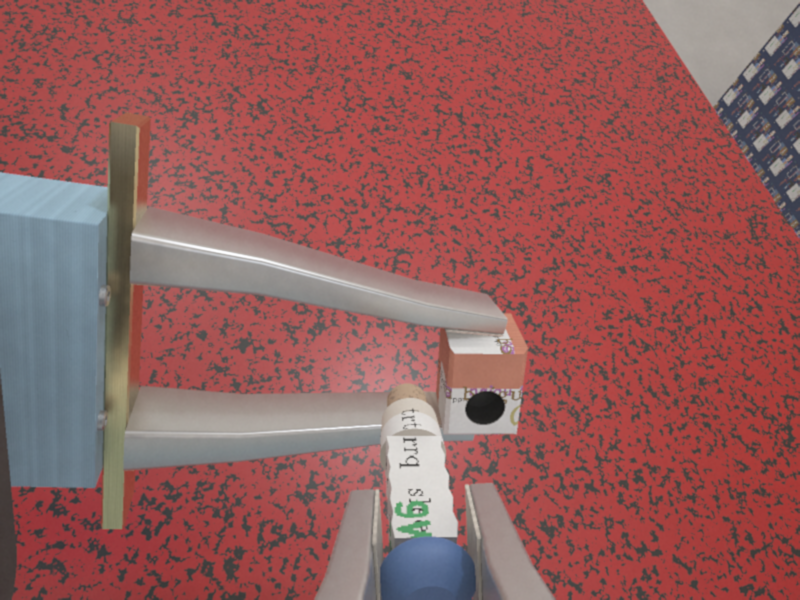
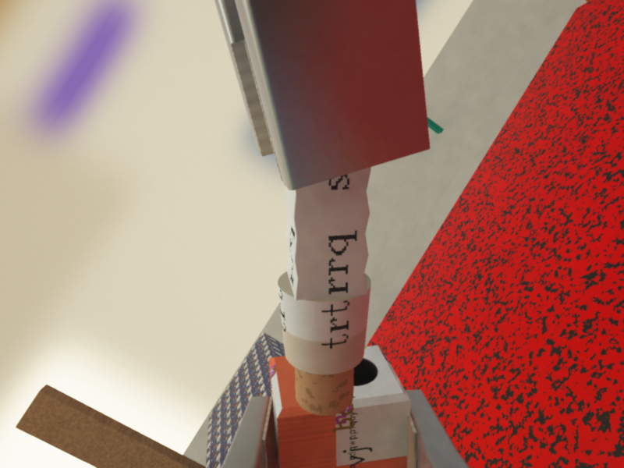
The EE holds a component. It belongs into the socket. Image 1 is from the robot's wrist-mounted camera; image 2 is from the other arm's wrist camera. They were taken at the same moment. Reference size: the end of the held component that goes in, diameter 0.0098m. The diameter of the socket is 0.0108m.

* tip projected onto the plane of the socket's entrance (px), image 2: [325, 453]

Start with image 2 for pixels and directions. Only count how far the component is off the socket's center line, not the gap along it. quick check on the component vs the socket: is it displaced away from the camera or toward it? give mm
toward the camera, 24.6 mm

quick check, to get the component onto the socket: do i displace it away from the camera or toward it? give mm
away from the camera, 24.6 mm
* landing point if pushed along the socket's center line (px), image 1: [404, 374]
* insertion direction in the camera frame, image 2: [0.03, 0.94, 0.33]
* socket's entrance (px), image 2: [353, 370]
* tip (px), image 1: [406, 399]
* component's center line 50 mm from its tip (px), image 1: [425, 563]

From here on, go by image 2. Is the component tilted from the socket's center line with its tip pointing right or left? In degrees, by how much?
left, 0.9°
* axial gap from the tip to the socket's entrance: 0.0121 m
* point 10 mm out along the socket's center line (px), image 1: [491, 429]
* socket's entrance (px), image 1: [485, 408]

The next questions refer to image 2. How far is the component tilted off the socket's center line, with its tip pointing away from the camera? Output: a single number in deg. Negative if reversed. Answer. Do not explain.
-1.0

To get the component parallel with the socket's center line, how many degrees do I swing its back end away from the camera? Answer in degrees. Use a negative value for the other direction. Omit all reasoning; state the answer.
-1.0
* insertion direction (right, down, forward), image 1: [-0.04, -0.40, 0.91]
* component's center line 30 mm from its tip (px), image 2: [324, 228]
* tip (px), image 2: [324, 397]

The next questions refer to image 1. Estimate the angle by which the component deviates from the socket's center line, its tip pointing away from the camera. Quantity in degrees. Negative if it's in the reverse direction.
-1.3

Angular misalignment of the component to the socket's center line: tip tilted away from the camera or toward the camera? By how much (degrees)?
toward, 1.3°
